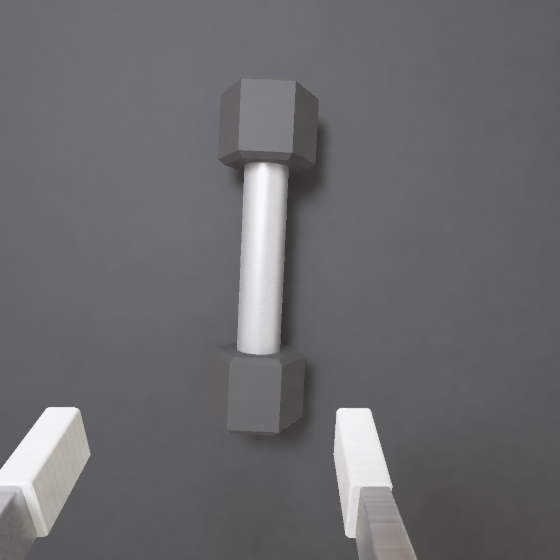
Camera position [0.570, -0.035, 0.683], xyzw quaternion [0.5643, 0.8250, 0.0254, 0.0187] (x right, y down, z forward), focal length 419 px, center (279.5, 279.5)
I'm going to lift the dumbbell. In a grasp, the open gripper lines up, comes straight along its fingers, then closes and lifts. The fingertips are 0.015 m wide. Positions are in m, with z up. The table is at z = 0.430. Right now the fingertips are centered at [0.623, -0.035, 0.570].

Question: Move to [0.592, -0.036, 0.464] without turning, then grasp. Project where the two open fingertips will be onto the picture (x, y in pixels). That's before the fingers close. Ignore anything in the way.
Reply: [198, 292] and [329, 292]

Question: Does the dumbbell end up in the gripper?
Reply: No

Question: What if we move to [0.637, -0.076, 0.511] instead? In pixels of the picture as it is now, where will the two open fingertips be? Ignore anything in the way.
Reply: [48, 367] and [214, 367]

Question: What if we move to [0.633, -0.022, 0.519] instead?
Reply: [168, 413] and [340, 413]

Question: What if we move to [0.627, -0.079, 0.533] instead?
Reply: [14, 357] and [204, 358]

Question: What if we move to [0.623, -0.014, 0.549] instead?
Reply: [176, 428] and [387, 428]

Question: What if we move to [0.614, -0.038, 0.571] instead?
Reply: [87, 402] and [338, 402]

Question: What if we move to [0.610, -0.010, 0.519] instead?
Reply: [215, 370] and [388, 371]

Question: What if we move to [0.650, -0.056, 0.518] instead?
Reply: [75, 418] and [245, 418]

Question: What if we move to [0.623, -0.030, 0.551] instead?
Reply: [130, 412] and [343, 413]
